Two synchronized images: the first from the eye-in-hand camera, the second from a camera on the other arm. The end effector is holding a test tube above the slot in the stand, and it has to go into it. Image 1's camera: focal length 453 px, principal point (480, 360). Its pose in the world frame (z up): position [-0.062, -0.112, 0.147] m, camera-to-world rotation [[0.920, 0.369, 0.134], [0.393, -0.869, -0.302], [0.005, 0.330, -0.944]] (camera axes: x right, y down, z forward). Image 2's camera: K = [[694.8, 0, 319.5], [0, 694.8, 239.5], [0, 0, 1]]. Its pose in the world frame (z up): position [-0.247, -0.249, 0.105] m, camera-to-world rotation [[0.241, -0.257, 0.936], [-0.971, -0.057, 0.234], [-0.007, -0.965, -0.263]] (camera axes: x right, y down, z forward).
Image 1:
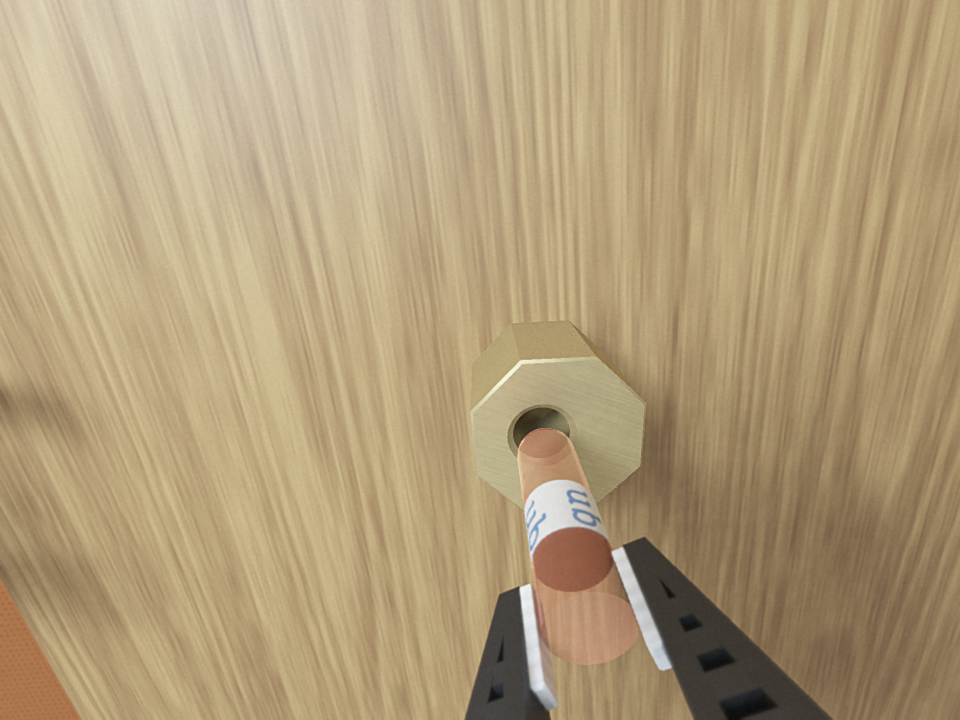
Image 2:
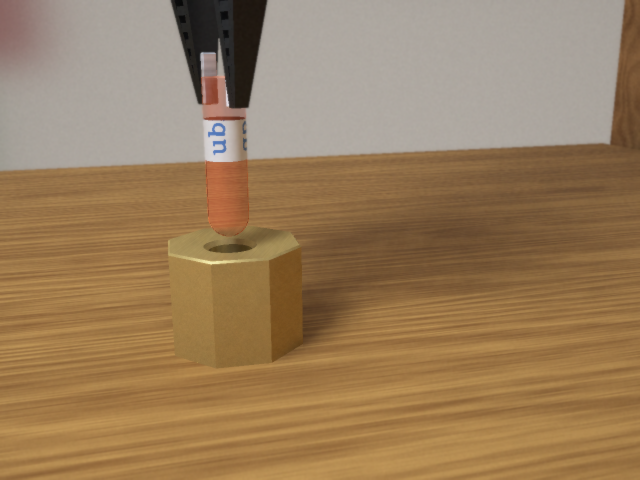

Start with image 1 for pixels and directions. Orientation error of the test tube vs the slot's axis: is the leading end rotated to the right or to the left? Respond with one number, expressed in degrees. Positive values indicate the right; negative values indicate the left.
0

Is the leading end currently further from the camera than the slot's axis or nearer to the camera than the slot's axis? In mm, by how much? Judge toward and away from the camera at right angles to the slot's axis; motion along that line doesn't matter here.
0.2 mm nearer

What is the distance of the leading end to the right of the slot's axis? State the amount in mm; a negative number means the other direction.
-0.3

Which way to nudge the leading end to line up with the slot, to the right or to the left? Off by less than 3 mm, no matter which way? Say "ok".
ok

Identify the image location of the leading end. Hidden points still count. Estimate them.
(542, 442)

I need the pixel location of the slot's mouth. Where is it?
(542, 436)

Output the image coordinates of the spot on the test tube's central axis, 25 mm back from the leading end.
(558, 502)

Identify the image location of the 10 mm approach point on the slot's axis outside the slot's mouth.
(547, 455)

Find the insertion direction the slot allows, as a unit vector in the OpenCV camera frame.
[0.00, -0.33, 0.94]

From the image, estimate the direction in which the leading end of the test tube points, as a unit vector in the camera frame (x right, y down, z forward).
[0.00, -0.33, 0.94]

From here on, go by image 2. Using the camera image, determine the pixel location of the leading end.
(229, 235)

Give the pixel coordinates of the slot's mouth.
(230, 245)

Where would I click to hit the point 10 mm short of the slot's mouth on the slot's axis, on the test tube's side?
(229, 218)

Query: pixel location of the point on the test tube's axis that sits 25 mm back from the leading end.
(226, 165)

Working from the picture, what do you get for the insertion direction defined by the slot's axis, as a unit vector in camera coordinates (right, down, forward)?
[0.01, 0.96, 0.26]

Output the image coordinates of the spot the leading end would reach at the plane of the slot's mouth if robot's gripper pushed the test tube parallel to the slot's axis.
(229, 245)

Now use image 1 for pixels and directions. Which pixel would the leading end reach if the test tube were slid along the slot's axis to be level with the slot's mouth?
(541, 435)
